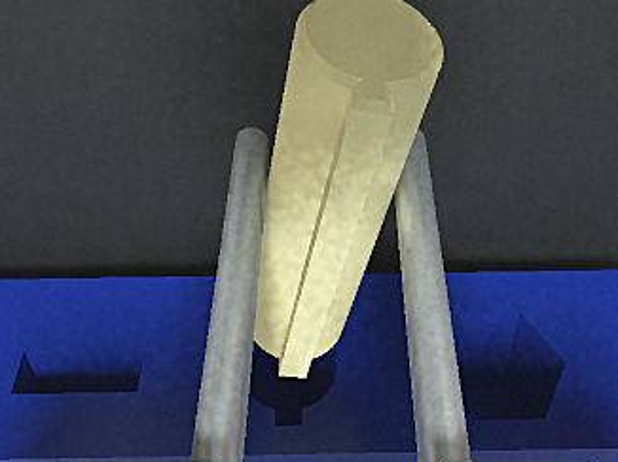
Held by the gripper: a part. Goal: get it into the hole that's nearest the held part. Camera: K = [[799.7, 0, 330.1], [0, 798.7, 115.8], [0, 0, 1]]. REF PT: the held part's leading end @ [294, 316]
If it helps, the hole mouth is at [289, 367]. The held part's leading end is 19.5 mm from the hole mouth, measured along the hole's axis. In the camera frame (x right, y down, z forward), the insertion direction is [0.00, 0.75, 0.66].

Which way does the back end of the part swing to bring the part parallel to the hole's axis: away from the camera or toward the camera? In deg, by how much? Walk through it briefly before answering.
Tip at [294, 316]
50 mm back along its center line: [334, 168]
If it were straight, that would be at [285, 140]
The difference has a component of 26.0 px toward the camera
At about 4.24 px/mm, that's 26.0 / 4.24 = 6.1 mm
Its back end leans asin(6.1 / 50) = 7° that way, so its tip points away from the camera
=> Away, 7 deg
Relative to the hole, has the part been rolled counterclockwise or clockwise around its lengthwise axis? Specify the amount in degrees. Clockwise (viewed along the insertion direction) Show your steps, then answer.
Across its tip, its midline runs from [250, 312] to [336, 320]
Matched to the hole, that would run from [250, 313] to [336, 319]
So it's rolled about 1° clockwise
=> Clockwise, 1 deg
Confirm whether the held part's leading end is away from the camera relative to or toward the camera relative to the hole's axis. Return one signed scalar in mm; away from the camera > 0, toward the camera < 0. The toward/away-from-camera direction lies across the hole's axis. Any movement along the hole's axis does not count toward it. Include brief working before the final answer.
Tip at [294, 316], hole at [289, 367]
Gap along the axis ≈ 19.5 mm
Pushed straight in, it lands at [296, 367]
Its miss has a component of 1.1 px toward the camera
Scale that way ≈ 3.99 px/mm
Offset = 1.1 / 3.99 = 0.3 mm
=> -0.3
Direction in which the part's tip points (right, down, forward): [-0.17, 0.66, 0.73]
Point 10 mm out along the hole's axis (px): [287, 341]
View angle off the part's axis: 29 deg
